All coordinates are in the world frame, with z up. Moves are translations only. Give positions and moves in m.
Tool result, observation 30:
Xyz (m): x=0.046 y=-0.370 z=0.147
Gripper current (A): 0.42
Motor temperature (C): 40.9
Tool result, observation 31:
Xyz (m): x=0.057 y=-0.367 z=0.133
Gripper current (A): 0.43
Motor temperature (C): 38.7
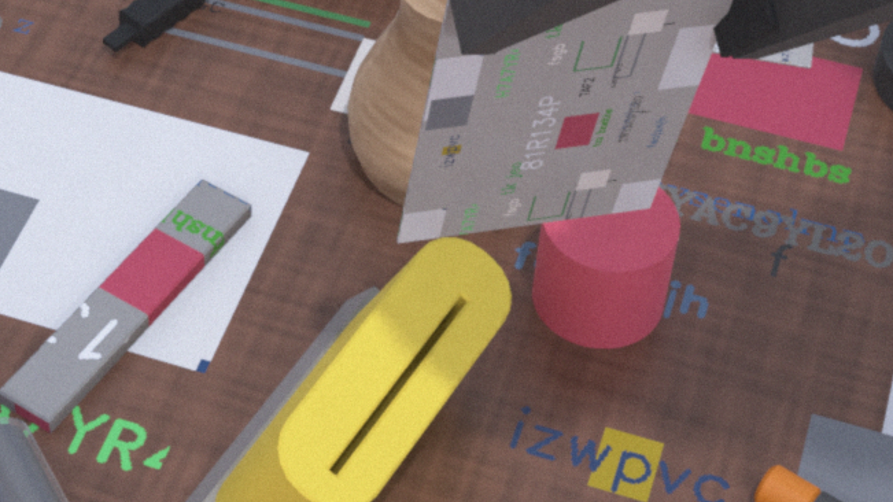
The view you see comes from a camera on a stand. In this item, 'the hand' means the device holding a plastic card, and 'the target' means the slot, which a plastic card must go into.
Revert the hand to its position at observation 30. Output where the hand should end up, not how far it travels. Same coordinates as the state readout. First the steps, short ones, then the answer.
Now at x=0.057 y=-0.367 z=0.133
Move by x=-0.011 y=-0.003 z=0.014
x: 0.057 - 0.011 = 0.046
y: -0.367 - 0.003 = -0.370
z: 0.133 + 0.014 = 0.147
Final answer: x=0.046 y=-0.370 z=0.147
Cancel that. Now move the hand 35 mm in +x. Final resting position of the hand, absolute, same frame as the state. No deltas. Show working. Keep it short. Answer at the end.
Now at x=0.057 y=-0.367 z=0.133
Move by x=0.035 y=0.000 z=0.000
x: 0.057 + 0.035 = 0.092
y: -0.367 + 0.000 = -0.367
z: 0.133 + 0.000 = 0.133
Final answer: x=0.092 y=-0.367 z=0.133
